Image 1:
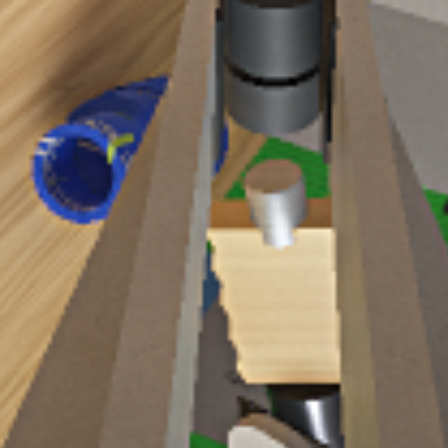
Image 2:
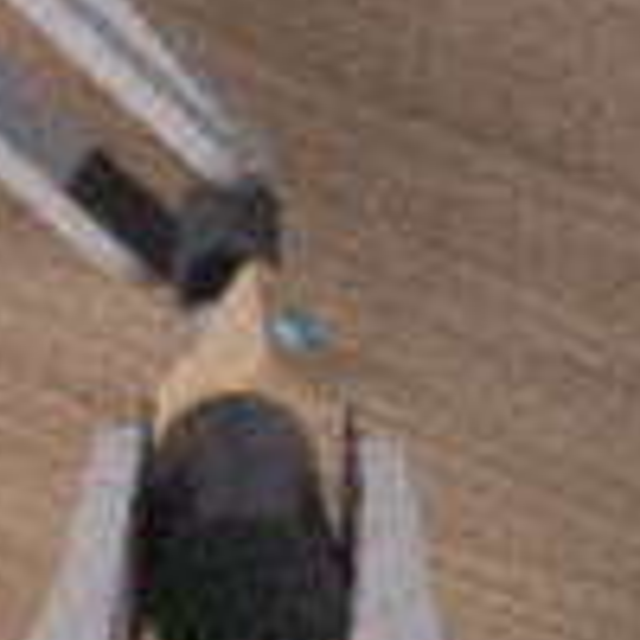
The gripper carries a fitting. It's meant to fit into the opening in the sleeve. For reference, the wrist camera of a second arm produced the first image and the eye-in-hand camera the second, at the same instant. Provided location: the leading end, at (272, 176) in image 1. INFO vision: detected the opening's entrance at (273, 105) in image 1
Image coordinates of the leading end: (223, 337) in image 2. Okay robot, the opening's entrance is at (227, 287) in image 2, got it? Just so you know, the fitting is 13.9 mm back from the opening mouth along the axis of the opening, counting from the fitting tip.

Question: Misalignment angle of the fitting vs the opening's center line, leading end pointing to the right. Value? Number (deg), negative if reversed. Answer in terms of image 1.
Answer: -9
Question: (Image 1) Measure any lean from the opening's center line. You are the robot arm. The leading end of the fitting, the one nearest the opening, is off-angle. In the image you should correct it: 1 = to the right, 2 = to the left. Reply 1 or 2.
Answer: 1
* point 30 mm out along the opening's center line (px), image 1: (271, 248)
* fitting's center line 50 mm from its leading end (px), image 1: (314, 392)
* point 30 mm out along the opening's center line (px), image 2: (220, 402)
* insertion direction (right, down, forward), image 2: [0.02, -0.37, 0.93]
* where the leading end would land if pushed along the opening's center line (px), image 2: (226, 287)
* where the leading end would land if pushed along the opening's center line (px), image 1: (273, 106)
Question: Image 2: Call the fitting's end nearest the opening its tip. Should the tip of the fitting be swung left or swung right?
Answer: It should be swung right.
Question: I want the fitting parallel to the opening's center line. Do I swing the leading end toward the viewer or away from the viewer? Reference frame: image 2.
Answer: toward
